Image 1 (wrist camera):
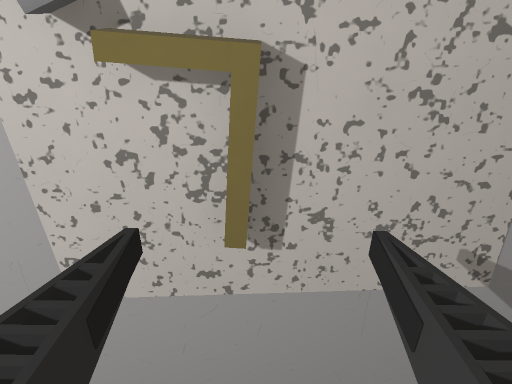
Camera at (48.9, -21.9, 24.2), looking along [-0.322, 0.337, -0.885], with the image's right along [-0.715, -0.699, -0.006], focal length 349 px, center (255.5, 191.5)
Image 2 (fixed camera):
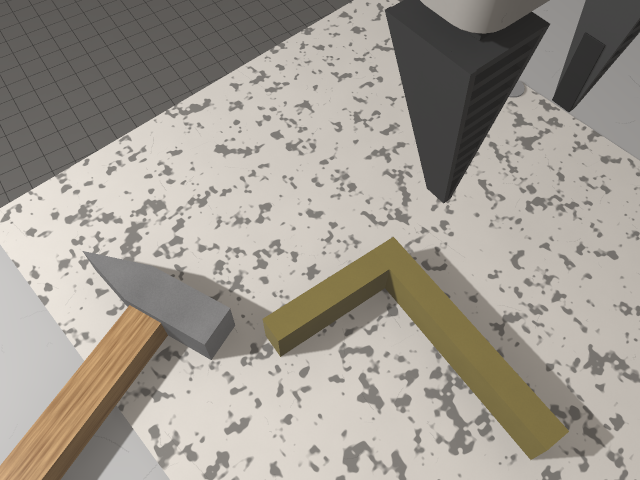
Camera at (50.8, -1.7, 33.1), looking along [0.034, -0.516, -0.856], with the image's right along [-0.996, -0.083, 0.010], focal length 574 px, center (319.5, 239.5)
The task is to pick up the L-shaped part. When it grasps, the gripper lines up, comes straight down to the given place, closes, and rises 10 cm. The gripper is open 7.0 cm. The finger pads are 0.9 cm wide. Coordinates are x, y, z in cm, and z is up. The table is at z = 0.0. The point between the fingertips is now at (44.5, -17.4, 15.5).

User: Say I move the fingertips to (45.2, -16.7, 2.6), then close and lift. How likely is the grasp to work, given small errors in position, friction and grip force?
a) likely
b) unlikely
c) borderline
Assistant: c
